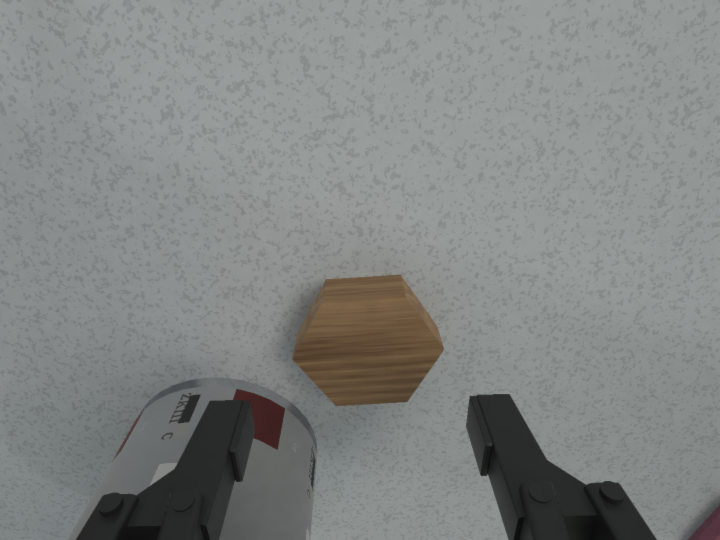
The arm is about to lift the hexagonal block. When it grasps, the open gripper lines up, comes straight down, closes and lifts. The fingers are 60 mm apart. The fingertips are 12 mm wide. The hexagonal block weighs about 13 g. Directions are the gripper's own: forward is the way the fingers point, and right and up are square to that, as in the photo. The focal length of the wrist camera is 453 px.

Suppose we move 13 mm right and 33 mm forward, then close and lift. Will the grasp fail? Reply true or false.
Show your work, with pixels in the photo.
Open fingertips: (310, 343) and (484, 340)
Their height above the table: 5 mm
Way in: a finger hits the hexagonal block at (309, 370).
Answer: true

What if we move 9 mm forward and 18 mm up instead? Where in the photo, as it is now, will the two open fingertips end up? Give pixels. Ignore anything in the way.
(251, 342) and (466, 338)

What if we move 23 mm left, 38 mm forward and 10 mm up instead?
(204, 313) and (378, 310)
